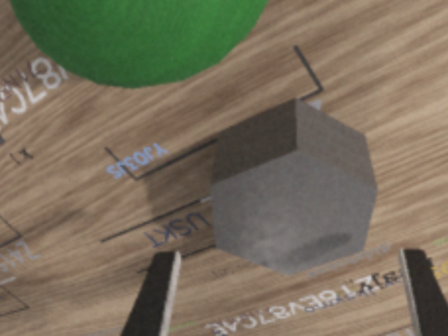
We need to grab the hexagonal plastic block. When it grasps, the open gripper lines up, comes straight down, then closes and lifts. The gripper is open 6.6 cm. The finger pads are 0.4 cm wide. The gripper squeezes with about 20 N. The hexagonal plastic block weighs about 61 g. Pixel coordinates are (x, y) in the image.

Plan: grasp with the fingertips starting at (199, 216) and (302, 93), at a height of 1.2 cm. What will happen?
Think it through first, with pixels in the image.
Way in: clear.
The fingers overlap it by 1.7 cm from their tips.
They meet a corner or a slope.
That's too steep for friction to hold.
Answer: It slips out as the fingers close.
